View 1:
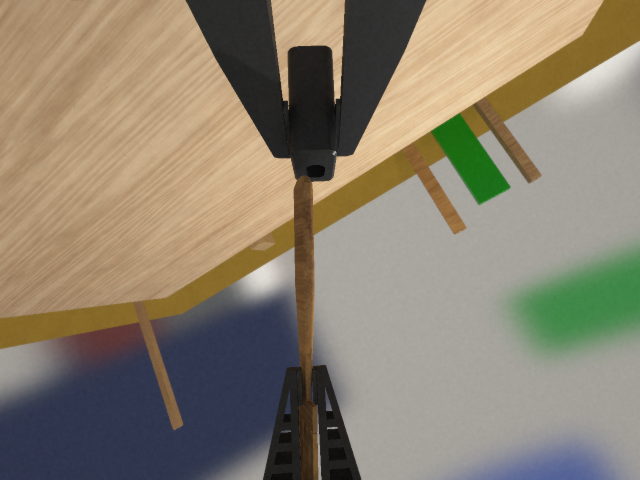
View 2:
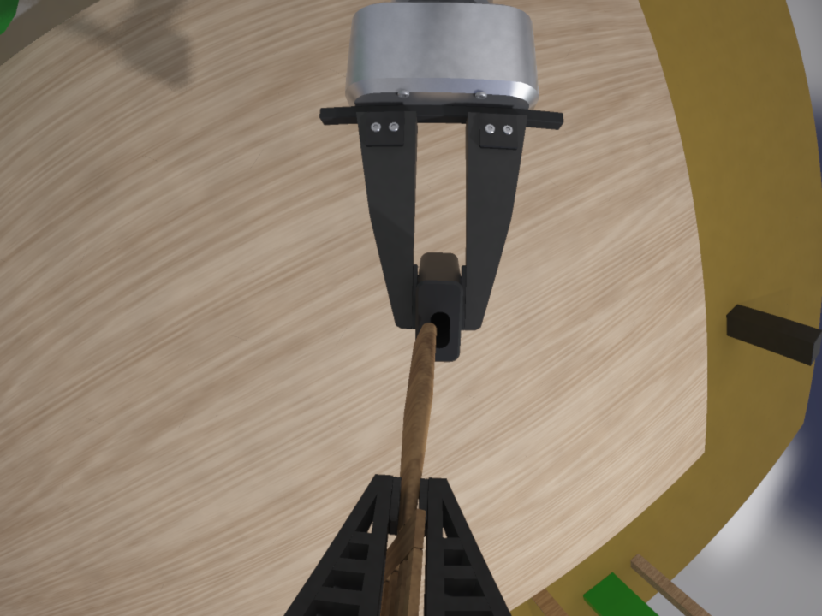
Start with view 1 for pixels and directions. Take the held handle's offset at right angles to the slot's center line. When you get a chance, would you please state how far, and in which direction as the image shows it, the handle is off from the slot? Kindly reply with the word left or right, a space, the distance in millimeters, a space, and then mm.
left 6.0 mm

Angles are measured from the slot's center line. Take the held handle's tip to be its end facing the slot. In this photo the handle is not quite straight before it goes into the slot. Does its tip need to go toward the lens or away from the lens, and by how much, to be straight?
Away from the lens, 2°
